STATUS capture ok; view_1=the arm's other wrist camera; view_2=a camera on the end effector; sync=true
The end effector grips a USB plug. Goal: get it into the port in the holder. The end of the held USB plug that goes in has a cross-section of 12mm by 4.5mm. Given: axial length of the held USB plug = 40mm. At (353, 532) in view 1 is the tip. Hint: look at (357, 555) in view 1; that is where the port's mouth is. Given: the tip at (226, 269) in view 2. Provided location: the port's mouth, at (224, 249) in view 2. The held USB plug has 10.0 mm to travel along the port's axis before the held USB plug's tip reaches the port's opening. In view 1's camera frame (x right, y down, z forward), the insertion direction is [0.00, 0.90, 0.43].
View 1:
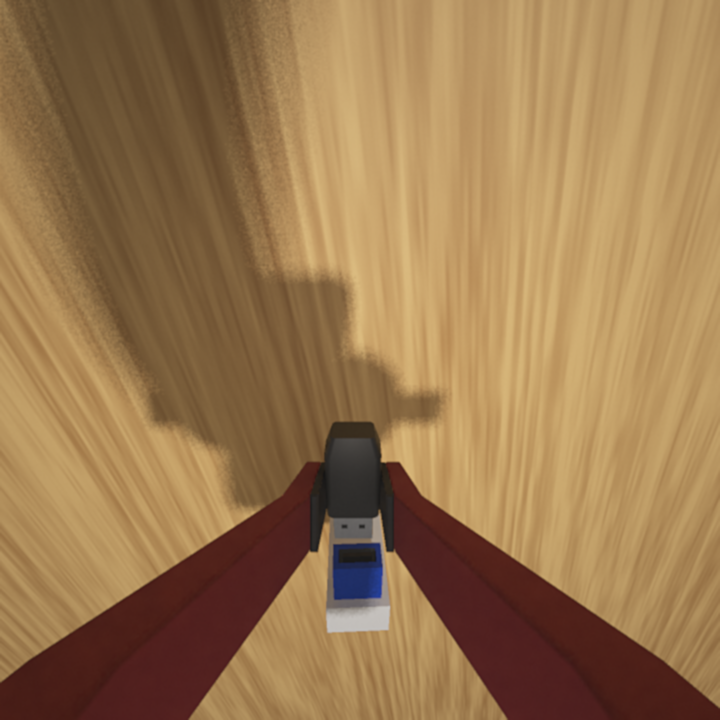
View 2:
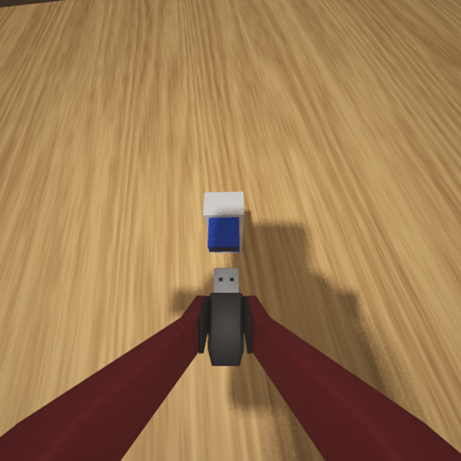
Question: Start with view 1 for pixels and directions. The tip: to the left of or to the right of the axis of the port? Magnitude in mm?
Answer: 1.2 mm left
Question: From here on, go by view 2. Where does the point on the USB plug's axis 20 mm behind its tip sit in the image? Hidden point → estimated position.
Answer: (226, 312)
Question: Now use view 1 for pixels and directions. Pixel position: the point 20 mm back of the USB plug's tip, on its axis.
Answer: (353, 486)
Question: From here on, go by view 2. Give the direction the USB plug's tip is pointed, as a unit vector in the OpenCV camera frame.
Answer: [0.00, -0.90, 0.43]
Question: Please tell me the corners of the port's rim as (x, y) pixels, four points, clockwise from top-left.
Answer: (211, 247), (236, 247), (236, 250), (212, 251)
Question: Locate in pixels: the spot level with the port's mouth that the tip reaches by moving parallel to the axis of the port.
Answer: (226, 249)
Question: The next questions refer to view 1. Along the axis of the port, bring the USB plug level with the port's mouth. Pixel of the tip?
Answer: (353, 553)
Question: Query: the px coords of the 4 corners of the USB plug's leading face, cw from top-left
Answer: (334, 526), (372, 526), (372, 539), (334, 539)
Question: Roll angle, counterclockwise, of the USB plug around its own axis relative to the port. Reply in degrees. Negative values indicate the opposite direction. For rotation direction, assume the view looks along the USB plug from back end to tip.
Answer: -2.0
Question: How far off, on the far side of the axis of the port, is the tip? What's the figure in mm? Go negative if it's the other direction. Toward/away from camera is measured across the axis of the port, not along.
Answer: 0.7
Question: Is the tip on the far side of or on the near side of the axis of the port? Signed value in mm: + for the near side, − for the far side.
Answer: -0.7
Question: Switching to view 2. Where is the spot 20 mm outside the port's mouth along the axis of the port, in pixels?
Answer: (223, 289)
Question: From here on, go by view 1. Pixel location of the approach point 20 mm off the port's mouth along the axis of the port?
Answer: (357, 512)
